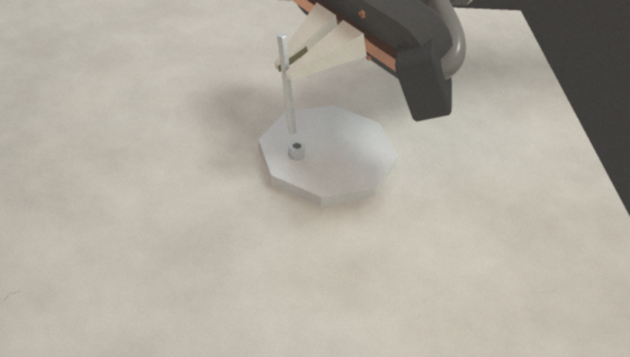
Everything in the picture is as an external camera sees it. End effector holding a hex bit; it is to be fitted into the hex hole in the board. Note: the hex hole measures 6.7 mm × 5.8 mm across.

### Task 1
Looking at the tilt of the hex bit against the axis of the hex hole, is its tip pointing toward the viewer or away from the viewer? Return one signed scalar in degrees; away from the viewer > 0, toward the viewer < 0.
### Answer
-5

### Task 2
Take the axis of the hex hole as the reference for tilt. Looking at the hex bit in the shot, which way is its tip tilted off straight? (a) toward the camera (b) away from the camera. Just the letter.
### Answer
a

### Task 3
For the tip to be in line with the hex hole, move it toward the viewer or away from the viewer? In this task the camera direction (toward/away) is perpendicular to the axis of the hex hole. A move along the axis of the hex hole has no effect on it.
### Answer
toward

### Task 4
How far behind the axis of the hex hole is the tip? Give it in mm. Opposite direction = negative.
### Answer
4.0

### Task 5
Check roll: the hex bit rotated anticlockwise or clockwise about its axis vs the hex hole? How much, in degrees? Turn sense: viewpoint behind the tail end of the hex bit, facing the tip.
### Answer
Hard to tell from this view: somewhere between 10° clockwise and 31° anticlockwise. I'd look again from closer, or from another side.

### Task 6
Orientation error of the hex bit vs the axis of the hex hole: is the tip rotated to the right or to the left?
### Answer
right

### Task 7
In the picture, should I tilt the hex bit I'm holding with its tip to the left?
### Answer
Yes

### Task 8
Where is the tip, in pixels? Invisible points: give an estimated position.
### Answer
(292, 132)

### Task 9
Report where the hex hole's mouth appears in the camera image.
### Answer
(296, 145)

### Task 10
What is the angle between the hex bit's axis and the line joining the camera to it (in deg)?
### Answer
56°

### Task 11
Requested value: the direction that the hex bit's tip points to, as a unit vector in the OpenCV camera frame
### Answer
[0.07, 0.78, 0.62]

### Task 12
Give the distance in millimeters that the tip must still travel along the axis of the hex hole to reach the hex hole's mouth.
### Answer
7.9 mm

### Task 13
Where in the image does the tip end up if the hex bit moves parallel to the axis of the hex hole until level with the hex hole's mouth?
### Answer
(292, 141)

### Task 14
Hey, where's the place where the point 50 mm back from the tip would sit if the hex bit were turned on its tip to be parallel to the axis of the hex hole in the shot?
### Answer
(296, 69)

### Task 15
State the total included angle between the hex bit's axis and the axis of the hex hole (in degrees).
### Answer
10°
